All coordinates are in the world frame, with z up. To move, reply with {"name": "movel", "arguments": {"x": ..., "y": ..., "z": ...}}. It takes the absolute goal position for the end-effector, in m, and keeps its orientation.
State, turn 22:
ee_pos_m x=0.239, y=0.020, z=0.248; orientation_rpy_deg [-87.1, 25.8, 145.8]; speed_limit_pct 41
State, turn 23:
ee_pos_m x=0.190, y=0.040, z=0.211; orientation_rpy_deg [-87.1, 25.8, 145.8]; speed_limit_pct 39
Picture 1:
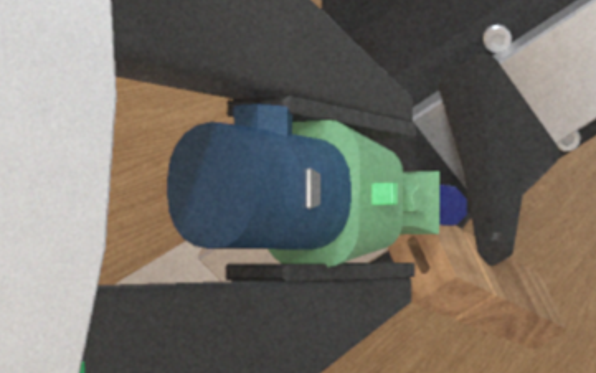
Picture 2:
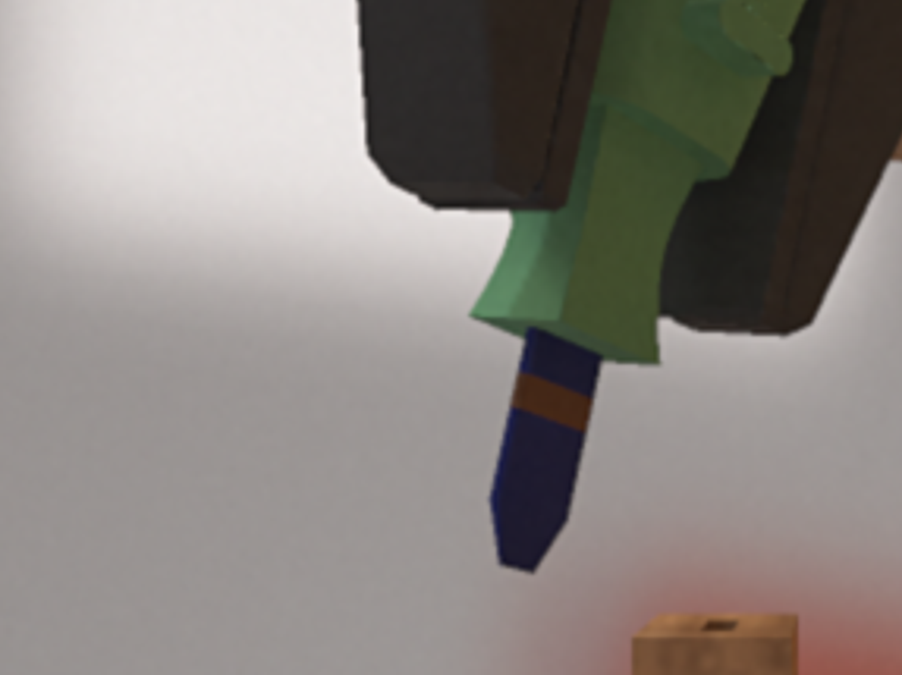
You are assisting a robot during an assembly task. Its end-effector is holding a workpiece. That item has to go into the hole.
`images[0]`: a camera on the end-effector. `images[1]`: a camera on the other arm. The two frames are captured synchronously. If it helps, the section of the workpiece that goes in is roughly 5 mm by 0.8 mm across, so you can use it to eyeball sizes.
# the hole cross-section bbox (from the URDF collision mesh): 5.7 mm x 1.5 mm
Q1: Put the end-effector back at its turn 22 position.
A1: {"name": "movel", "arguments": {"x": 0.239, "y": 0.020, "z": 0.248}}
